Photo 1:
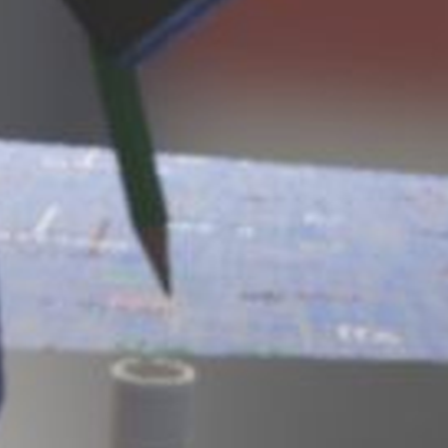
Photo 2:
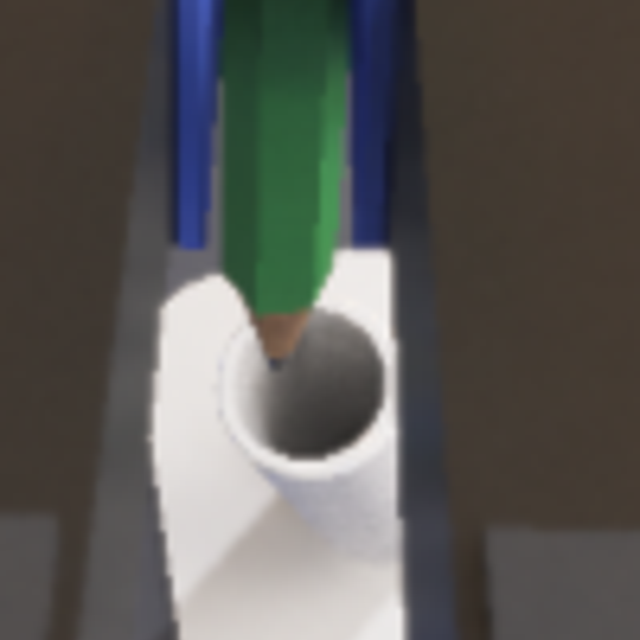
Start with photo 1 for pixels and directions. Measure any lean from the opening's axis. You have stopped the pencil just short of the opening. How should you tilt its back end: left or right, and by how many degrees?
Right, 17°
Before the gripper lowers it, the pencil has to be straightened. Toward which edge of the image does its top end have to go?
Right
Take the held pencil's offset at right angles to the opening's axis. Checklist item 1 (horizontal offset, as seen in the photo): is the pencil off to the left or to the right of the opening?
Right
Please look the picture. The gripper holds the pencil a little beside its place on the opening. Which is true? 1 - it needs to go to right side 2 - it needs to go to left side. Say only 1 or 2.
2
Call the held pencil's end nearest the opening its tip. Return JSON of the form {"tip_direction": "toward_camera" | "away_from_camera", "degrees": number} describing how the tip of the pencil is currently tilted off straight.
{"tip_direction": "toward_camera", "degrees": 10}
